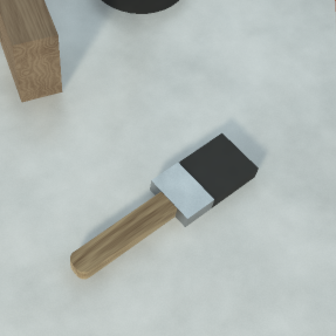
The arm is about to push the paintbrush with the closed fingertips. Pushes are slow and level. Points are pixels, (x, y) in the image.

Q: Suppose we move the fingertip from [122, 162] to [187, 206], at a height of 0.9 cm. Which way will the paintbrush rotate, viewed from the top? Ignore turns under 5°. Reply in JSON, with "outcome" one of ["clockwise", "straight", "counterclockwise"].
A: {"outcome": "straight"}

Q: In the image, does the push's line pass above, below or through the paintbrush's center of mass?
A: Through it

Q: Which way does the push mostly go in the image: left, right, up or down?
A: right
